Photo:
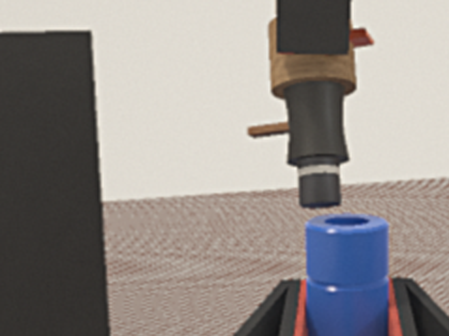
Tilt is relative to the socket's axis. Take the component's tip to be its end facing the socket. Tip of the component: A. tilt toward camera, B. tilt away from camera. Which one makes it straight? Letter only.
B

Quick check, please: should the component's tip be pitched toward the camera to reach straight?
No

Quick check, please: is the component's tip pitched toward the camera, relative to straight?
Yes

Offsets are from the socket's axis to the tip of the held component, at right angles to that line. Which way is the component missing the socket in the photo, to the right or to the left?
It's missing it to the left.

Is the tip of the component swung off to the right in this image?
Yes.
